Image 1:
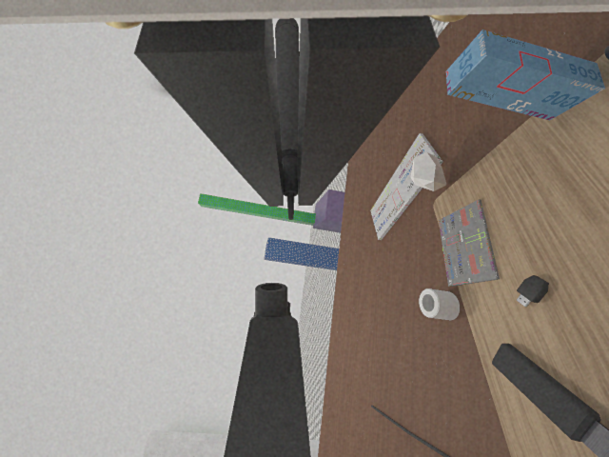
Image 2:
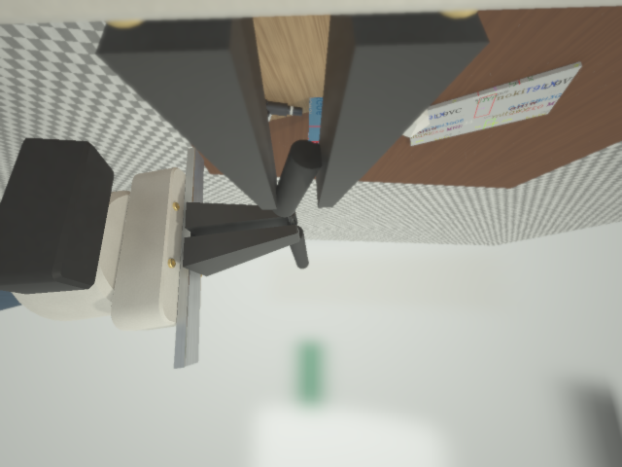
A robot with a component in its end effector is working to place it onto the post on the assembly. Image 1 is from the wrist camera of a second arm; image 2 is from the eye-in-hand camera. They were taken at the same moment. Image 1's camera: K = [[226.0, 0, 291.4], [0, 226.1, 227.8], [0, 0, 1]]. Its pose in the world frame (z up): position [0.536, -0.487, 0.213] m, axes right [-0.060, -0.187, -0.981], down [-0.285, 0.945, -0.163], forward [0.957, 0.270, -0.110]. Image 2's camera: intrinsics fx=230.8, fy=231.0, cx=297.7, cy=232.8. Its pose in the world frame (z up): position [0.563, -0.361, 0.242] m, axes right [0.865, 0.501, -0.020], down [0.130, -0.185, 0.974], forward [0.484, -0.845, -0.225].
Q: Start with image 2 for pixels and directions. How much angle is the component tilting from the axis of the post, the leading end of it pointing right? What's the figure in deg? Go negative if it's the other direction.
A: -20.4

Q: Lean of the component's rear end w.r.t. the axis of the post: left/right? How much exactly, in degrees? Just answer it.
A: right, 20.4°

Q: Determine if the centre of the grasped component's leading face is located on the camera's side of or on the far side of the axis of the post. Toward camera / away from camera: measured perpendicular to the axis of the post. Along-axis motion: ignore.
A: camera's side

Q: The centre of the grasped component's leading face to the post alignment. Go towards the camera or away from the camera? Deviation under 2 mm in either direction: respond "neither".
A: away
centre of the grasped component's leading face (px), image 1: (271, 286)
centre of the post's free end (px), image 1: (291, 219)
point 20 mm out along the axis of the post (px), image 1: (292, 272)
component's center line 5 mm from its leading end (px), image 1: (271, 301)
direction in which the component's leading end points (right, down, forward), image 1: [0.01, -1.00, -0.05]
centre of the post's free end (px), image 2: (289, 215)
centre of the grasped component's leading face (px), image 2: (283, 206)
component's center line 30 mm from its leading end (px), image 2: (303, 161)
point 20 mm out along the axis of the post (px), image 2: (284, 197)
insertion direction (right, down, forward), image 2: [0.08, 0.36, 0.93]
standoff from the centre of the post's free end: 24.7 mm
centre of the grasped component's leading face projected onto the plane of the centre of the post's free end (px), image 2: (289, 227)
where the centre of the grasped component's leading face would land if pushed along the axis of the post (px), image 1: (271, 218)
